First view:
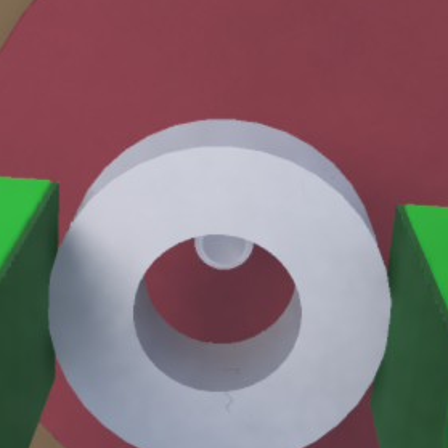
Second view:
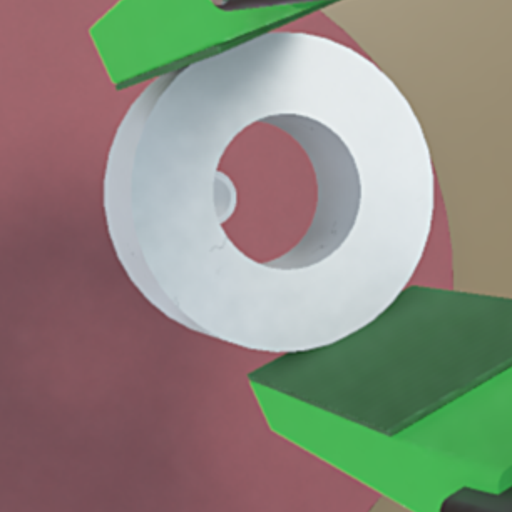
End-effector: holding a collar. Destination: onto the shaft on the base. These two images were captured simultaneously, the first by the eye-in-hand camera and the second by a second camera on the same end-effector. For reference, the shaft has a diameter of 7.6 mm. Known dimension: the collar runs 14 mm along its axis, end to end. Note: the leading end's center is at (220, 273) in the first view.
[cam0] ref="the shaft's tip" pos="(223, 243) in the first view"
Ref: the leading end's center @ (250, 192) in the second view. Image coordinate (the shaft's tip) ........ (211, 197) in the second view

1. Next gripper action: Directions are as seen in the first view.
It's lined up and straight, so guide it straight on.
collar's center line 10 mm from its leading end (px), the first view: (217, 301)
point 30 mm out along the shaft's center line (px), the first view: (217, 328)
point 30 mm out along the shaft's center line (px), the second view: (284, 196)
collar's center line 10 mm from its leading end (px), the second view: (276, 191)
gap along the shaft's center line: 14.7 mm
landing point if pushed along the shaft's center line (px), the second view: (217, 193)
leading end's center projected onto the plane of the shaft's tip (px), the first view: (222, 236)

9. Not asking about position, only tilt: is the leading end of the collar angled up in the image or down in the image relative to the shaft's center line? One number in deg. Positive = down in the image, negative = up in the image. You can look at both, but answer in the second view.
0.1
